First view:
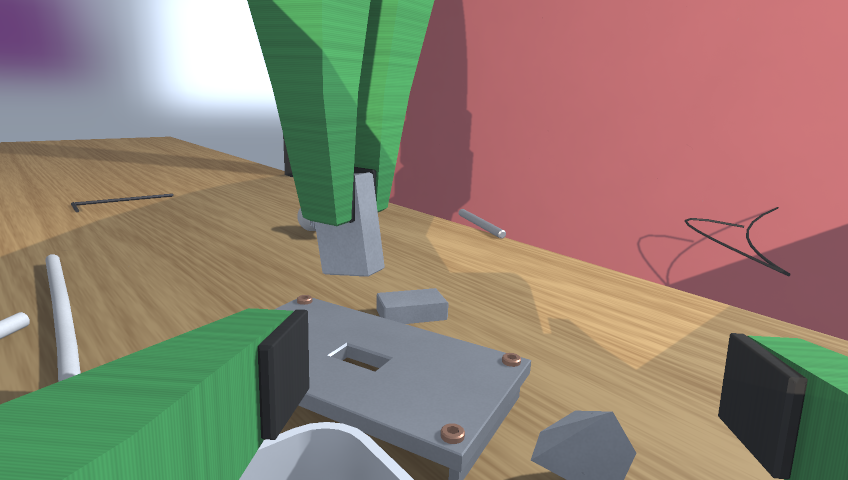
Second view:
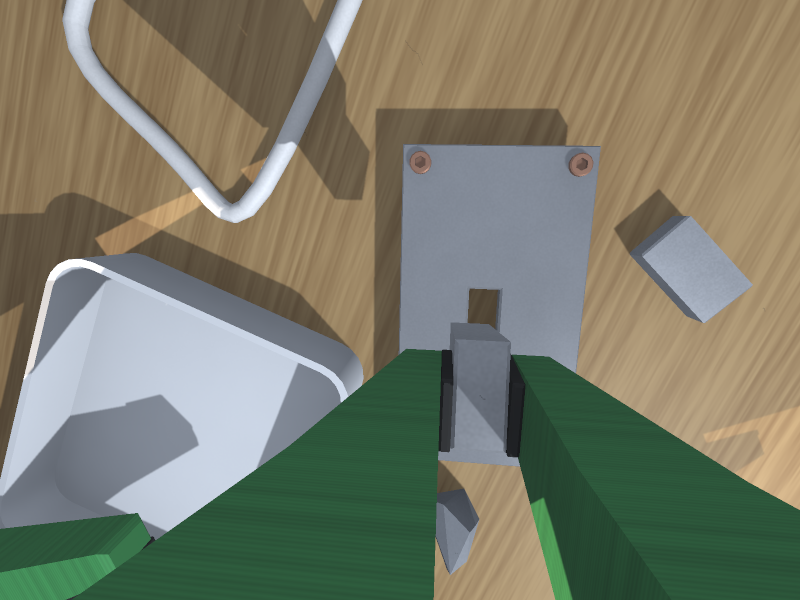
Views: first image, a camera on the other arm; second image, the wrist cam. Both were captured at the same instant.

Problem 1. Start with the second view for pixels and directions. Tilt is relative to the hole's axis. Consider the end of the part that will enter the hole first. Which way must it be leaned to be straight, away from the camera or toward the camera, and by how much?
Toward the camera, 9°
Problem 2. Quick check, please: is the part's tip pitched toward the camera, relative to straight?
No
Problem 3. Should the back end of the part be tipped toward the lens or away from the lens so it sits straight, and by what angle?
Away from the lens, 9°
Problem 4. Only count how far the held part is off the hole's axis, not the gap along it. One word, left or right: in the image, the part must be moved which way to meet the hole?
right
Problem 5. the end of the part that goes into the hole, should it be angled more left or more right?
right
